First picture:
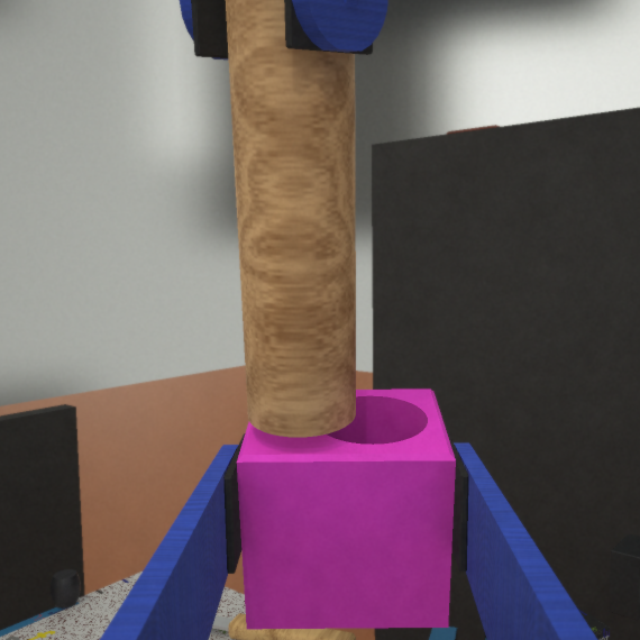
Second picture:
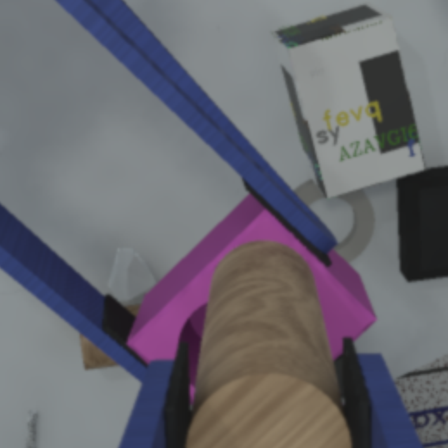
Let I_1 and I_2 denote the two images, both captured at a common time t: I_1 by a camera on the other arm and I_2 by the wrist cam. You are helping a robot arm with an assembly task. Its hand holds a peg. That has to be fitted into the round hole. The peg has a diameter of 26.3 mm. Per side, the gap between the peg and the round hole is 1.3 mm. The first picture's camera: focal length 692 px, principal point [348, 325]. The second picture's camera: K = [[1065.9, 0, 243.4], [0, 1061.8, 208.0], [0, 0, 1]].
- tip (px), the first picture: [302, 413]
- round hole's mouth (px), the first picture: [371, 418]
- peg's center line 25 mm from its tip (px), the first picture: [299, 314]
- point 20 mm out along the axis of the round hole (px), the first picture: [371, 344]
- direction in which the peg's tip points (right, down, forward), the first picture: [0.01, 0.95, 0.30]
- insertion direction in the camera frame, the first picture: [0.01, 0.95, 0.30]
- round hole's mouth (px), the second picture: [233, 350]
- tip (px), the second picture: [263, 291]
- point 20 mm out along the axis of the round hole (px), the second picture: [232, 377]
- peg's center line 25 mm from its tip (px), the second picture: [264, 321]
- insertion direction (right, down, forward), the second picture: [0.01, -0.19, 0.98]
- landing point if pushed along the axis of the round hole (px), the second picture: [262, 286]
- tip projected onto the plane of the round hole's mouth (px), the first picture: [302, 430]
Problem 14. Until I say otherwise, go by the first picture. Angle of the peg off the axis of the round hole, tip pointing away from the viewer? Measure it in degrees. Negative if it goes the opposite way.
0
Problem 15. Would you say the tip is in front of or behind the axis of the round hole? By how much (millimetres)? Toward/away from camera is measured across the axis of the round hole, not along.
6.5 mm in front
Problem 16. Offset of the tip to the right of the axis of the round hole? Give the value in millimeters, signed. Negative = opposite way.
-17.2
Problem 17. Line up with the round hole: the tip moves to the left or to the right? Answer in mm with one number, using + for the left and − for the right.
-17.2
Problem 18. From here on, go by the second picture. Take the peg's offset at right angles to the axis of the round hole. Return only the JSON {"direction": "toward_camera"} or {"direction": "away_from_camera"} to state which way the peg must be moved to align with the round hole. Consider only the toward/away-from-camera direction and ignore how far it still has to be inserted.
{"direction": "away_from_camera"}
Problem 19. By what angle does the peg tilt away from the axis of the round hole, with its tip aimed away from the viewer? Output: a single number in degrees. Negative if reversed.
0
